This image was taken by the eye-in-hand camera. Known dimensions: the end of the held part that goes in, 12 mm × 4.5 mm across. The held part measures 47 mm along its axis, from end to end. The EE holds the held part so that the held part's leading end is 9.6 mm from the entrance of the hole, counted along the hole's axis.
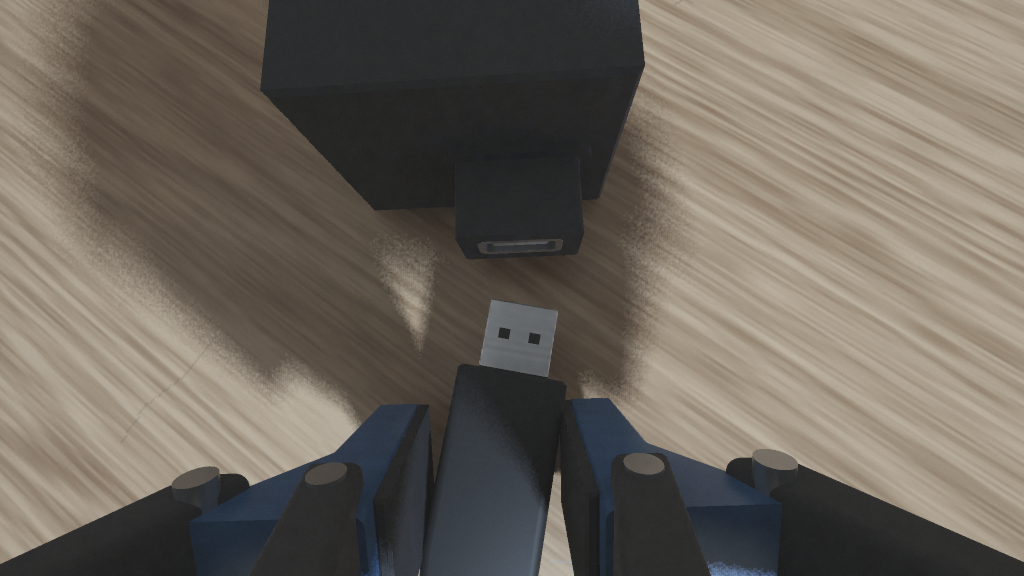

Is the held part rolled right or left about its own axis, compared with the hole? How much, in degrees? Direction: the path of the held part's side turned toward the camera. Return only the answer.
3 degrees right

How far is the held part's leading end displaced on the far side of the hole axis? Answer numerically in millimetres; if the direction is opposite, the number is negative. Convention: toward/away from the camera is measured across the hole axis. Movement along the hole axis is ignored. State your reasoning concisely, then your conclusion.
Tip at (524, 305), hole at (520, 246)
Gap along the axis ≈ 9.6 mm
Pushed straight in, it lands at (522, 254)
Its miss has a component of 8.1 px away from the camera
Scale that way ≈ 1.62 px/mm
Offset = 8.1 / 1.62 = 5.0 mm
So: 5.0

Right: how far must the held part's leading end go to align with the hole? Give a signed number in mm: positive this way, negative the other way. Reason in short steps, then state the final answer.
Tip at (524, 305), hole at (520, 246)
Gap along the axis ≈ 9.6 mm
Pushed straight in, it lands at (522, 254)
Its miss has a component of 2.1 px right
Scale that way ≈ 5.57 px/mm
Offset = 2.1 / 5.57 = 0.4 mm
So: -0.4

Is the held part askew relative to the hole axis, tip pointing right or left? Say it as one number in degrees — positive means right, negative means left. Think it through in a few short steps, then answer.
Tip at (524, 305)
30 mm back along its center line: (494, 480)
If it were straight, that would be at (531, 483)
The difference has a component of 36.8 px left
At about 5.99 px/mm, that's 36.8 / 5.99 = 6.1 mm
Its rear end leans asin(6.1 / 30) = 12° that way, so its tip points right
So: 12

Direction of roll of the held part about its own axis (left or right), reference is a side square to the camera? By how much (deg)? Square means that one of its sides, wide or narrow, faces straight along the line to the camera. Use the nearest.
0 degrees

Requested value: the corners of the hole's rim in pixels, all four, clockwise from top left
(483, 243), (556, 240), (555, 249), (486, 252)

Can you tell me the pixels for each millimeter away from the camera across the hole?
1.7

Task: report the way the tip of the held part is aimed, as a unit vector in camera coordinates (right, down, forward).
[0.18, -0.97, 0.19]

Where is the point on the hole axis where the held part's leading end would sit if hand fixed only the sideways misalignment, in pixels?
(522, 301)

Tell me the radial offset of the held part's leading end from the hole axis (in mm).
5.0
